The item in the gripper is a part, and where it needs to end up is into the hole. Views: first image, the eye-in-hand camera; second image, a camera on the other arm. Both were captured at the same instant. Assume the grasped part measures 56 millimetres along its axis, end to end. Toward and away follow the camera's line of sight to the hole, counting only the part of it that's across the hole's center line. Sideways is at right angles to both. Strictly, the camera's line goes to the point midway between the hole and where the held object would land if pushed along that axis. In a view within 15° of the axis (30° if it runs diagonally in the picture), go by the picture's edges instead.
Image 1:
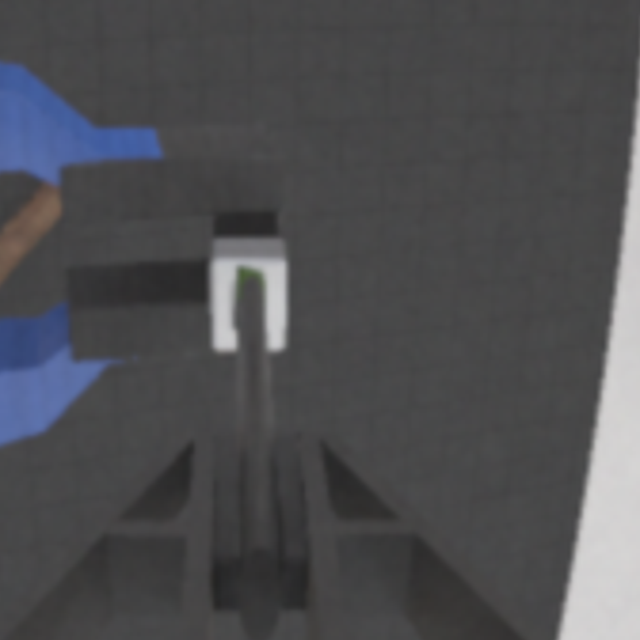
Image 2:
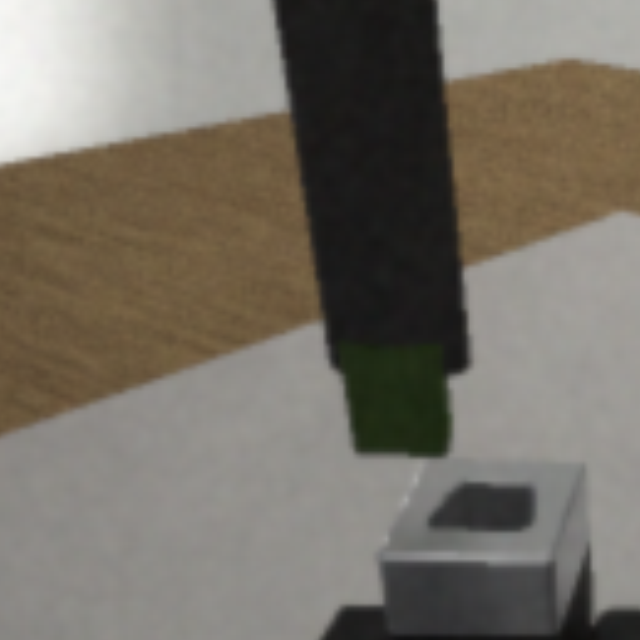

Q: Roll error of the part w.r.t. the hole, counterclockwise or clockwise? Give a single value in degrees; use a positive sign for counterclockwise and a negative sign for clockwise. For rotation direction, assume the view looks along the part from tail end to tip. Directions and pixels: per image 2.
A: 0
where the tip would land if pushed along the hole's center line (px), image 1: (250, 270)
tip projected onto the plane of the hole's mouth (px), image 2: (418, 500)
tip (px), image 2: (410, 438)
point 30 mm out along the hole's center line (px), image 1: (251, 430)
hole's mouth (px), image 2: (486, 504)
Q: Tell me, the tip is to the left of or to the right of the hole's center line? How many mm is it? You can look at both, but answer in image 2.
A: left, 4 mm
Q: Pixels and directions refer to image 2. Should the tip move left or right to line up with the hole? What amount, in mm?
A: right, 4 mm
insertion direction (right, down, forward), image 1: [0.00, -0.50, 0.86]
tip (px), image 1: (251, 289)
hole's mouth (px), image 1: (248, 306)
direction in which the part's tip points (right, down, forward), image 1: [0.00, -0.50, 0.86]
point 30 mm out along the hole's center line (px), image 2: (453, 153)
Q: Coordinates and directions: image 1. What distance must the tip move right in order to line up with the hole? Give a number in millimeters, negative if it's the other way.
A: 0
